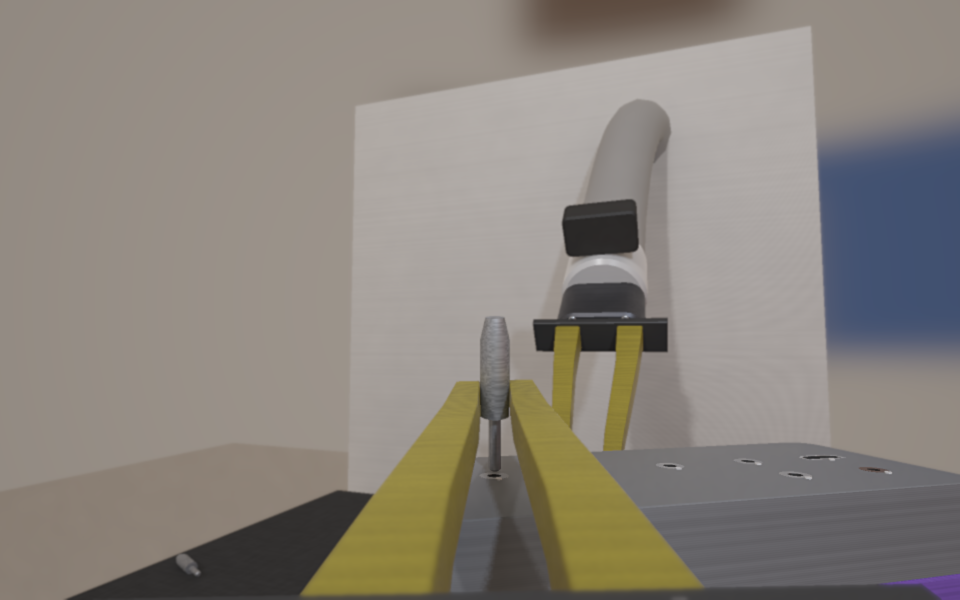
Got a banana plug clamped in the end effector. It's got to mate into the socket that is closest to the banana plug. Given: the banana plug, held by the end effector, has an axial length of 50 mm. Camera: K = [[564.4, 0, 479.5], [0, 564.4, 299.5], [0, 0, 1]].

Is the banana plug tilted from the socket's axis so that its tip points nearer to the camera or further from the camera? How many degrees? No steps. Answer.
further, 11°

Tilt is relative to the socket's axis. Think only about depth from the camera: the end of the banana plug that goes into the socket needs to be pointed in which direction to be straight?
Toward the camera

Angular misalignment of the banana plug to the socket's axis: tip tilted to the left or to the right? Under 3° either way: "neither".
neither

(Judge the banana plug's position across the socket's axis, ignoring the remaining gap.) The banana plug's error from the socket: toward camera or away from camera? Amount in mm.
Away from camera, 6.5 mm.
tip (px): [494, 469]
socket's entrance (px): [494, 475]
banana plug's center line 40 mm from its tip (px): [494, 347]
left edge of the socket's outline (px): [487, 475]
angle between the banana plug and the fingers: 88°
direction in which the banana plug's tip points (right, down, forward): [0.00, 0.99, 0.12]

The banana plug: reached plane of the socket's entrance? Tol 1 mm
yes
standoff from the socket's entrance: 0.4 mm
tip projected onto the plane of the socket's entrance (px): [494, 471]
